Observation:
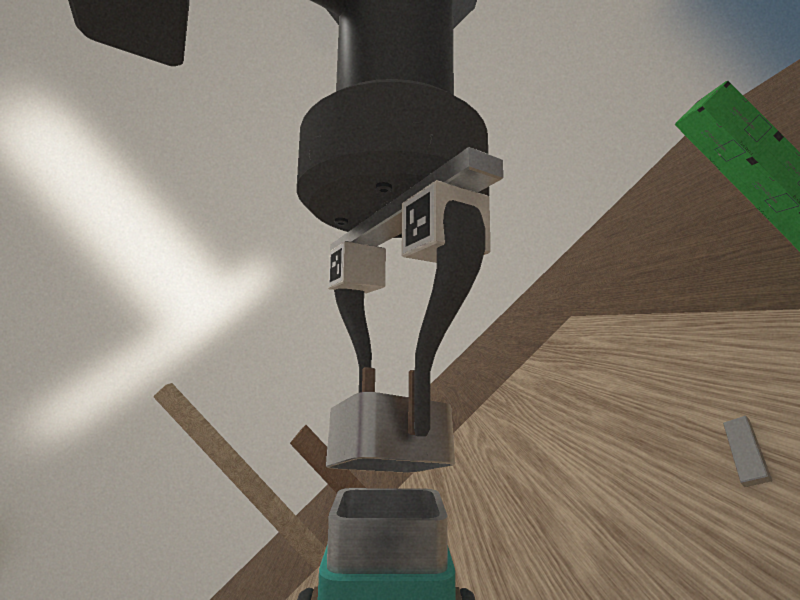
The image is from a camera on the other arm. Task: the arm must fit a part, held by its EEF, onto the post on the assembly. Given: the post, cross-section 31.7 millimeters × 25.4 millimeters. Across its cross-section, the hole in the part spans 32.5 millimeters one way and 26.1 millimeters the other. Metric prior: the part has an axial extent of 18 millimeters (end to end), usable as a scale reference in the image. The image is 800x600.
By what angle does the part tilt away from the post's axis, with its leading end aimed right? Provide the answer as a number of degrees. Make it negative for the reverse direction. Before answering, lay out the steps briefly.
Leading end at (390,466)
10 mm back along its center line: (390,433)
If it were straight, that would be at (390,433)
The difference has a component of 0.4 px left
At about 3.11 px/mm, that's 0.4 / 3.11 = 0.1 mm
Its back end leans asin(0.1 / 10) = 1° that way, so its leading end points right
So: 1

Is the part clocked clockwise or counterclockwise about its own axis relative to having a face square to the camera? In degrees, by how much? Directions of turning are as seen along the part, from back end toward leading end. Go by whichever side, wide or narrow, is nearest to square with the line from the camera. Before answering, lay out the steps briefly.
Across its leading end, its midline runs from (338,463) to (435,469)
Square to the camera, that would run from (334,466) to (445,465)
So it's rolled about 29° counterclockwise
So: counterclockwise, 29°

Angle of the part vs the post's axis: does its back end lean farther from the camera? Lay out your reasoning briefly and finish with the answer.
If it were straight, the part would be seen about 76° from end-on
It's seen about 96° from end-on
Its back end leans 96 - 76 = 20° farther from the camera, so its leading end points closer to the camera
So: yes

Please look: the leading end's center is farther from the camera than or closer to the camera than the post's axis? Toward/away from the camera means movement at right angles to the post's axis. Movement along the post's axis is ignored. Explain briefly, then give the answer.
Leading end at (390,466), post at (388,502)
Gap along the axis ≈ 8.1 mm
Pushed straight on, it lands at (389,493)
Its miss has a component of 8.8 px farther from the camera
Scale that way ≈ 1.17 px/mm
Offset = 8.8 / 1.17 = 7.5 mm
So: farther

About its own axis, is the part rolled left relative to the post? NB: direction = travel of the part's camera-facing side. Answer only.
no

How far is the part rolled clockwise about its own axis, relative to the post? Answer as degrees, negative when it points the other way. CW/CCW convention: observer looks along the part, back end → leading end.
-29

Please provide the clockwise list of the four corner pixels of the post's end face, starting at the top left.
(339,488), (437,488), (449,520), (326,520)

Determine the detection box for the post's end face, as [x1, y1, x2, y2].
[326, 488, 449, 520]

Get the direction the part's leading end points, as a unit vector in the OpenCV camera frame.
[0.01, 0.87, -0.49]
